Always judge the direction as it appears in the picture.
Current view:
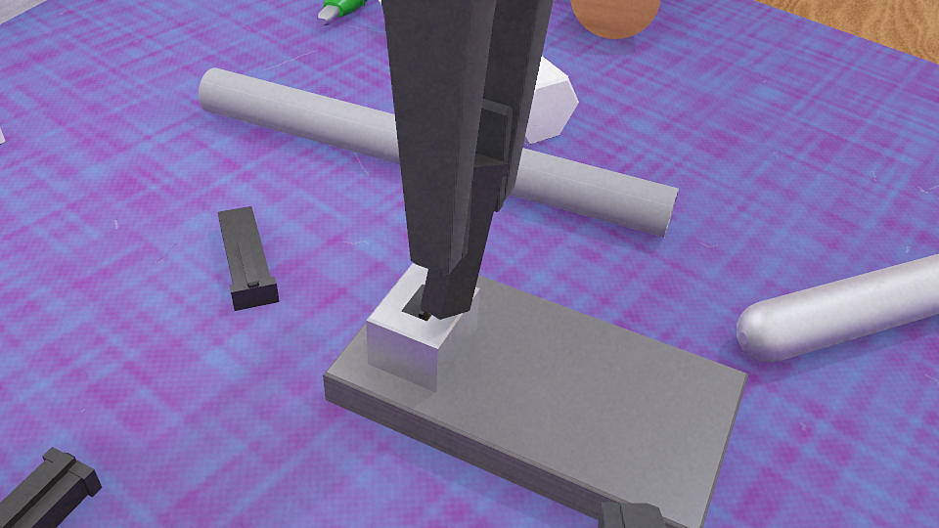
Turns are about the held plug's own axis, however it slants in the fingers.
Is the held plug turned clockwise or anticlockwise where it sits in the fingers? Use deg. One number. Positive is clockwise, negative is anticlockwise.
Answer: +19
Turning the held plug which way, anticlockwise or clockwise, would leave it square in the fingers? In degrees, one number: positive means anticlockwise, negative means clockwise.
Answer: +19
